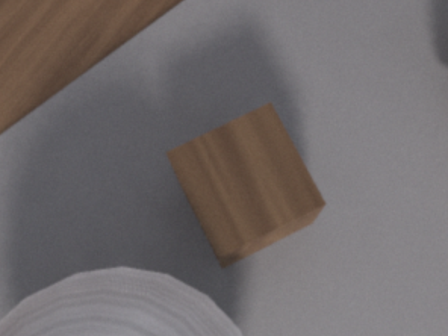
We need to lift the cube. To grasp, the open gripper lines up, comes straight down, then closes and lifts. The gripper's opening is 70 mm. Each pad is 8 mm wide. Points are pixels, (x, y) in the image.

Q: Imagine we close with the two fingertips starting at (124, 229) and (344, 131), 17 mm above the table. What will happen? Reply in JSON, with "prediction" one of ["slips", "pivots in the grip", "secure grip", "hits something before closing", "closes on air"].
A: {"prediction": "secure grip"}
